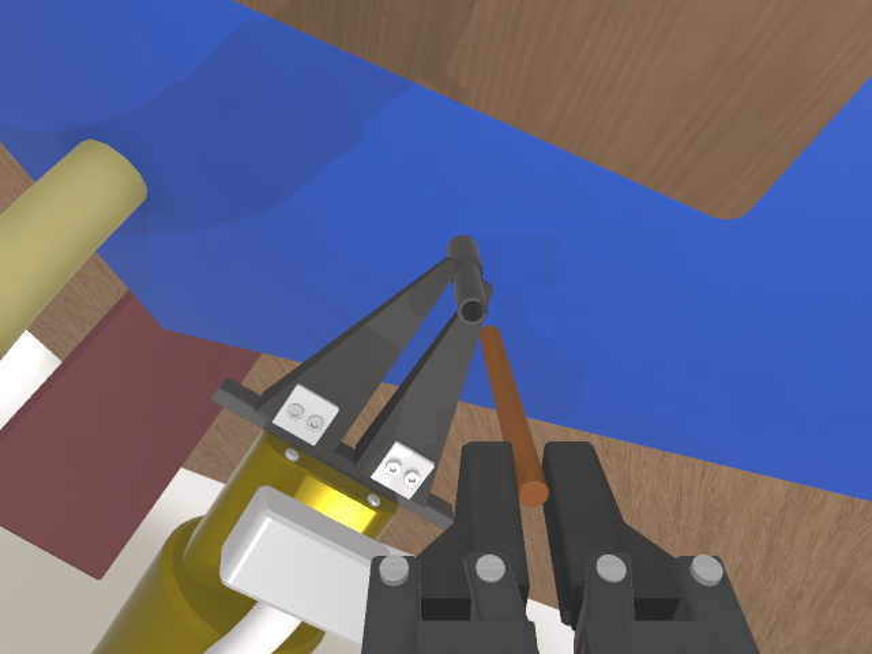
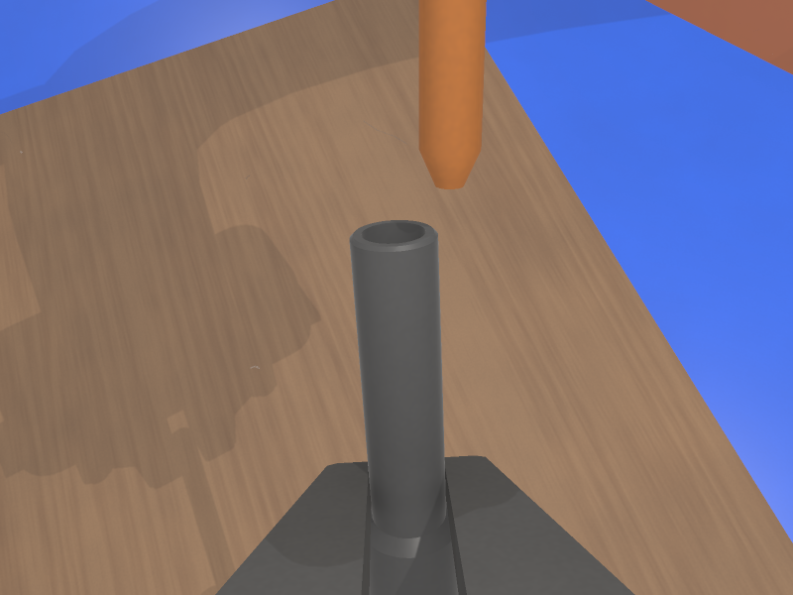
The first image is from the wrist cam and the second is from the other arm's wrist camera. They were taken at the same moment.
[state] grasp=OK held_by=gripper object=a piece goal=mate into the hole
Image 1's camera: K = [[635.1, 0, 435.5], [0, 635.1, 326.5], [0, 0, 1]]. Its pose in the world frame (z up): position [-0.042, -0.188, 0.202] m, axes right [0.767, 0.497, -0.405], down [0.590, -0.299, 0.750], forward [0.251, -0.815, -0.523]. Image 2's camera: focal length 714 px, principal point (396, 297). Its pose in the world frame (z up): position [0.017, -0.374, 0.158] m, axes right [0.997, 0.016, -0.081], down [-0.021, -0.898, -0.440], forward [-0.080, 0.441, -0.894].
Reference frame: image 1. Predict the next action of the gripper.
Move the piece 3.6 mm left and 4.7 mm closer to the camera. Then push it straight in.

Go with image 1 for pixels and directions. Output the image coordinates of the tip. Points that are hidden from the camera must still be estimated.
(488, 329)

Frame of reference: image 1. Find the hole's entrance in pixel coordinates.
(472, 311)

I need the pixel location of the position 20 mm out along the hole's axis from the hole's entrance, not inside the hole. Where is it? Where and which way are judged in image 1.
(476, 338)

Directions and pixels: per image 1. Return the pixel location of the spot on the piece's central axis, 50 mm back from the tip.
(513, 421)

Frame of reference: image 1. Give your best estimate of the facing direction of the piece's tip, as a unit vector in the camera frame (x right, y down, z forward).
[-0.04, -0.41, 0.91]

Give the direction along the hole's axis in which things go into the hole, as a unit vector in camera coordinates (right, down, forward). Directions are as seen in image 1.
[-0.01, -0.38, 0.92]

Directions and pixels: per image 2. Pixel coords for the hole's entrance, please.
(393, 232)

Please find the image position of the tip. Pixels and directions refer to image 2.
(449, 185)

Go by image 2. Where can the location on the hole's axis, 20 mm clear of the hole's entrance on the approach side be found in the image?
(381, 27)

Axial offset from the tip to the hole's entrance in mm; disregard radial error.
4.8 mm

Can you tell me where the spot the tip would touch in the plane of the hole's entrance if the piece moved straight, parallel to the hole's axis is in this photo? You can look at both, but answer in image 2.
(450, 231)

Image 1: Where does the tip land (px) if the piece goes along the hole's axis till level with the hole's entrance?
(486, 323)
